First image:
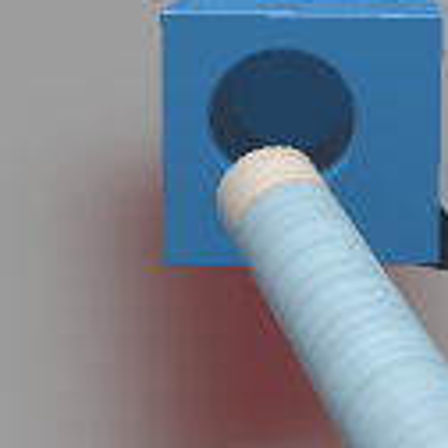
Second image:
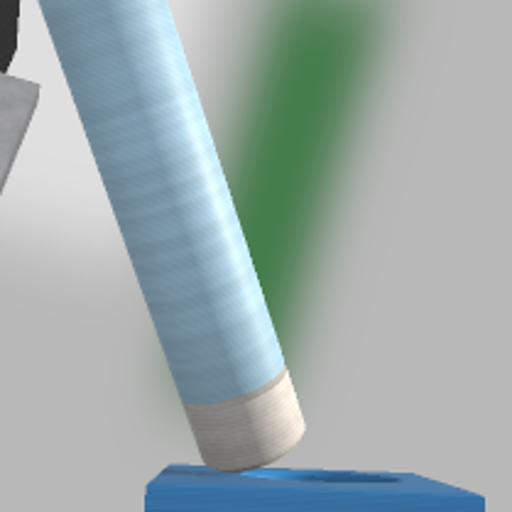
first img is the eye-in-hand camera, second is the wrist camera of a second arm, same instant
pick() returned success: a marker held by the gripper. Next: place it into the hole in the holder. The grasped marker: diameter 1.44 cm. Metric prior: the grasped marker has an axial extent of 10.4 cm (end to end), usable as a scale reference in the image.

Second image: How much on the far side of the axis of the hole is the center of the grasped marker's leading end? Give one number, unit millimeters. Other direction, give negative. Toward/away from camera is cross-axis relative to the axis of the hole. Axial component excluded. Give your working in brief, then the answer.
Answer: Leading end at (255, 447), hole at (321, 476)
Gap along the axis ≈ 3.3 mm
Pushed straight in, it lands at (254, 472)
Its miss has a component of 0.7 px away from the camera
Scale that way ≈ 0.46 px/mm
Offset = 0.7 / 0.46 = 1.5 mm
Final answer: +1.5
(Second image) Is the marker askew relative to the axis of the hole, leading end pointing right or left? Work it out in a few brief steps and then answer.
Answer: Leading end at (255, 447)
50 mm back along its center line: (131, 85)
If it were straight, that would be at (270, 89)
The difference has a component of 121.4 px left
At about 7.57 px/mm, that's 121.4 / 7.57 = 16.0 mm
Its tail end leans asin(16.0 / 50) = 19° that way, so its leading end points right
Final answer: right
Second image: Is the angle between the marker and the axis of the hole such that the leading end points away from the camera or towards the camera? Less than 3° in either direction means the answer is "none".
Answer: away
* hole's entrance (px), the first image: (282, 121)
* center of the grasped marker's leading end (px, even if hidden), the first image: (264, 187)
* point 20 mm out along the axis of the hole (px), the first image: (272, 149)
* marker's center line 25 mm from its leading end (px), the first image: (328, 292)
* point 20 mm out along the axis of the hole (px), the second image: (326, 323)
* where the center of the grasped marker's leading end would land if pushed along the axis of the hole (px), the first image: (266, 182)
